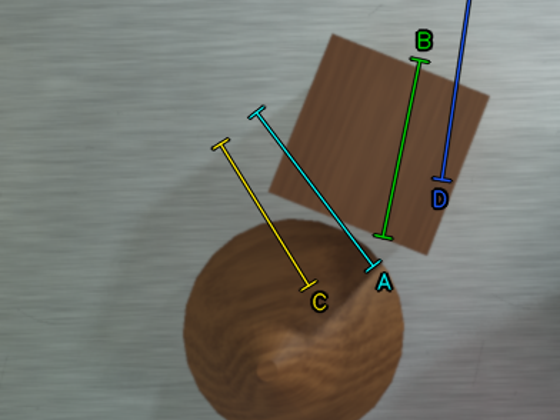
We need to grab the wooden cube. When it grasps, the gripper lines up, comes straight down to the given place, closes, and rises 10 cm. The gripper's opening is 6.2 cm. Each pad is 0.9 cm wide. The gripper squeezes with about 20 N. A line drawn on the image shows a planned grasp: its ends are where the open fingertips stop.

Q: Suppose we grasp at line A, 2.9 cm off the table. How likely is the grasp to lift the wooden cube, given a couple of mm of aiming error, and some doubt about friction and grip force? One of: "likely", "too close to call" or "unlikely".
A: unlikely
